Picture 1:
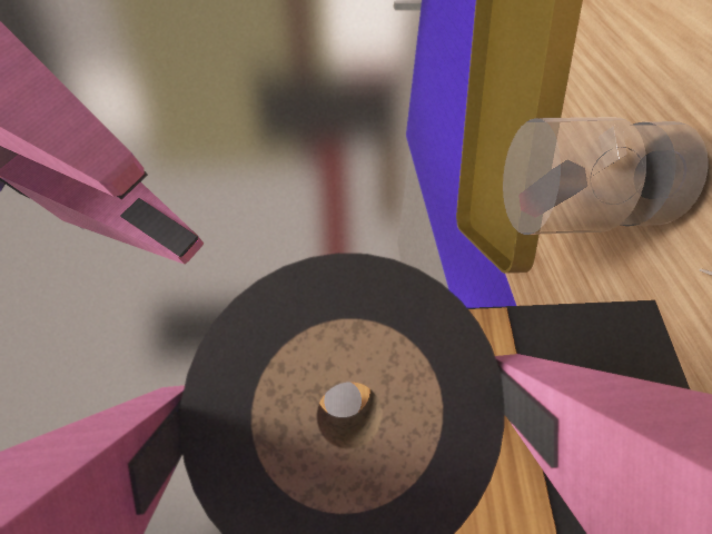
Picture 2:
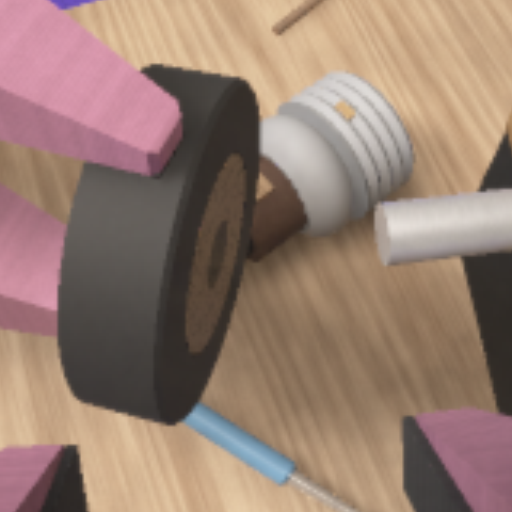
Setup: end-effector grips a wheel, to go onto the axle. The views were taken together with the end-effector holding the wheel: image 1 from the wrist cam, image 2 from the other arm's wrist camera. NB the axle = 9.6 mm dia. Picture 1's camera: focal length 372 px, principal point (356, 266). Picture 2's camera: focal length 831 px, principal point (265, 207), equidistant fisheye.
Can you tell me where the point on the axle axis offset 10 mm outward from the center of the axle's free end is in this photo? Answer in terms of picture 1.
(342, 396)
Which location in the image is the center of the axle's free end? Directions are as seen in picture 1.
(342, 400)
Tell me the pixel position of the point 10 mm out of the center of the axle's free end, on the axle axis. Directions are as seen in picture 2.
(317, 242)
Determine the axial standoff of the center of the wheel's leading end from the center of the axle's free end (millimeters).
24.9 mm
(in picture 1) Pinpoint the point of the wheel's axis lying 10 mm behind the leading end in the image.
(347, 407)
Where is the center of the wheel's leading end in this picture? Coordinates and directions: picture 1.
(343, 390)
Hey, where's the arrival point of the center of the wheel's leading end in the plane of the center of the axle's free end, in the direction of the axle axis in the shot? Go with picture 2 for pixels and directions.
(382, 236)
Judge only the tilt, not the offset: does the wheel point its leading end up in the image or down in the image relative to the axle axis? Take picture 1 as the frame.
Up
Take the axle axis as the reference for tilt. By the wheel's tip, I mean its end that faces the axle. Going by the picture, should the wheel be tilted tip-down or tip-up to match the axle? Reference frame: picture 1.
tip-down
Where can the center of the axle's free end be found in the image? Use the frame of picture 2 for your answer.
(382, 234)
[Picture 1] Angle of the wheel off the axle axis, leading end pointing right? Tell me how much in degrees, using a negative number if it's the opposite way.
-5
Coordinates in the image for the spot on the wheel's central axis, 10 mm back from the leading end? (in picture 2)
(154, 241)
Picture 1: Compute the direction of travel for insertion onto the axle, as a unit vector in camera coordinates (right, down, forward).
[-0.02, 0.40, 0.92]
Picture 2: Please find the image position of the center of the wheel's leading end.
(218, 254)
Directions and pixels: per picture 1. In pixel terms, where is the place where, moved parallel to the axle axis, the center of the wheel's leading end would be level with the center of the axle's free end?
(344, 399)
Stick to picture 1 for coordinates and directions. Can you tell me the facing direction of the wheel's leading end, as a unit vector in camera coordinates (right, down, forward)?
[-0.10, 0.04, 0.99]
